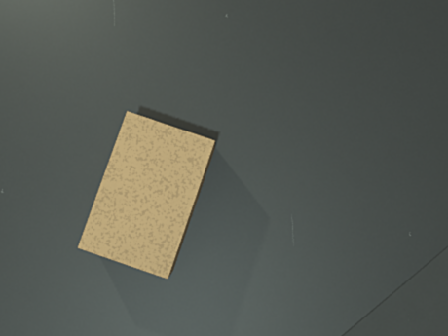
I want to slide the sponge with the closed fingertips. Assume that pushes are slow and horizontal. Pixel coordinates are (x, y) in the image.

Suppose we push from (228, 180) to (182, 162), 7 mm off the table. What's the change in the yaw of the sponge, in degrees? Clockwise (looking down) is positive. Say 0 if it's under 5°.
-19
